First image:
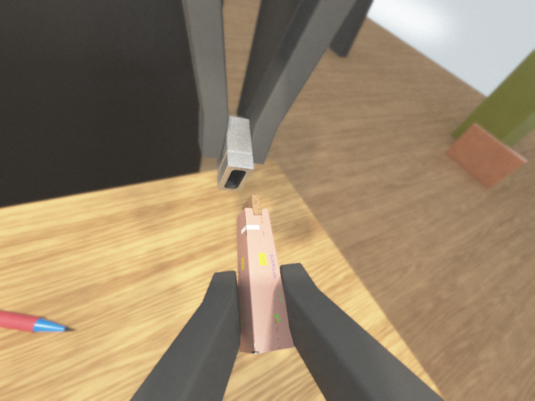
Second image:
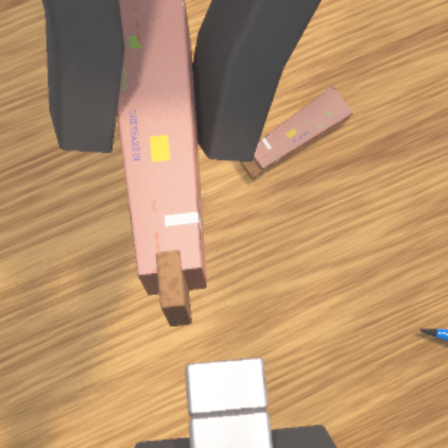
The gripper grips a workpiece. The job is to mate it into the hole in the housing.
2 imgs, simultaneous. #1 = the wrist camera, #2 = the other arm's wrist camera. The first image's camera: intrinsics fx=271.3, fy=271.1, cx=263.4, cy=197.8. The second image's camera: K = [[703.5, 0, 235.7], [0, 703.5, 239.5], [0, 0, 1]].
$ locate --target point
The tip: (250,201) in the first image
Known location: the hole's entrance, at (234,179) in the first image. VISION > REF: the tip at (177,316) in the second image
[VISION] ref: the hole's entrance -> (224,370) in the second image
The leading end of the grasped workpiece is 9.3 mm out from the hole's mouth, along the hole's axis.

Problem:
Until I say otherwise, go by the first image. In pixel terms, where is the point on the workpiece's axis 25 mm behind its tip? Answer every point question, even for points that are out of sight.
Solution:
(256,259)
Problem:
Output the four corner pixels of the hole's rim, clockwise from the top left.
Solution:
(232,169), (246,171), (236,188), (224,187)
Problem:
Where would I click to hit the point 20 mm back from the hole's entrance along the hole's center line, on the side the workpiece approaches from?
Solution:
(237,223)
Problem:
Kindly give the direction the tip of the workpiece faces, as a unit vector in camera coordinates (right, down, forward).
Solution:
[-0.11, -0.91, 0.41]
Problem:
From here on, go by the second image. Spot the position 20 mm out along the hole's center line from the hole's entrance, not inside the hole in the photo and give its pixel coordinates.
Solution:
(214,247)
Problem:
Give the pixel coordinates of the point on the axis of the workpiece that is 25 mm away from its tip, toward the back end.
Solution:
(163,174)
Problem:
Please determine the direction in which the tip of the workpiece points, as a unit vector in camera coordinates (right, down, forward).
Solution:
[0.12, 0.93, -0.34]
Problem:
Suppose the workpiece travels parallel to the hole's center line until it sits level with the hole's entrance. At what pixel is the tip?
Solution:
(181,375)
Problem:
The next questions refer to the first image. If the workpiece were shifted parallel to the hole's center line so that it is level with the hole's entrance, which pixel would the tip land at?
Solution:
(249,182)
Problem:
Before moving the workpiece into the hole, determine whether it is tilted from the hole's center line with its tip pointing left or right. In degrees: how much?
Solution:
1° left
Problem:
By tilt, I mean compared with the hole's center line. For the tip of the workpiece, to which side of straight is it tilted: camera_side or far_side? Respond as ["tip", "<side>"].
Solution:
["tip", "camera_side"]
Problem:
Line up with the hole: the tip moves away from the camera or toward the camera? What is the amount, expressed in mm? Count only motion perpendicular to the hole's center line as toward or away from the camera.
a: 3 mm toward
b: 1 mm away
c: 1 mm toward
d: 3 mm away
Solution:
a
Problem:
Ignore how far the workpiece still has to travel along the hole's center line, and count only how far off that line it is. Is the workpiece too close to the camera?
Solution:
No.
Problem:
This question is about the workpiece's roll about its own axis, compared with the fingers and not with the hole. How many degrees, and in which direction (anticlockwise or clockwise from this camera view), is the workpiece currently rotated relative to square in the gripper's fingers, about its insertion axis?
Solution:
22°, clockwise
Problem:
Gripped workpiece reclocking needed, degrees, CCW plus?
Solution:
+22°
